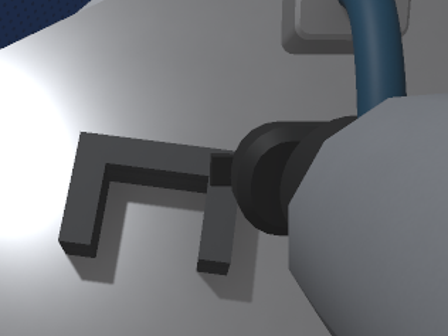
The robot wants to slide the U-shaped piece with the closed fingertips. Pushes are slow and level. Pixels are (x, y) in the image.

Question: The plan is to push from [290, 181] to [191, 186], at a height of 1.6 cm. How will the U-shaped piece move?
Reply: It slides along with almost no turn.

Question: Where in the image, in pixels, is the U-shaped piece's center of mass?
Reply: [155, 191]

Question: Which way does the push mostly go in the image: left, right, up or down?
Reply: left
